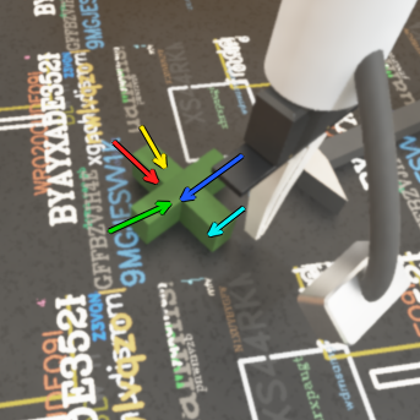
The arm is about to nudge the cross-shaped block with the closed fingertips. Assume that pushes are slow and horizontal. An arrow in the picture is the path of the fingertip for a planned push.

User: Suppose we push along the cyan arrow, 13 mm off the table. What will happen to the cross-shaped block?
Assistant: It slides, and turns clockwise by about 25° (seen from above).
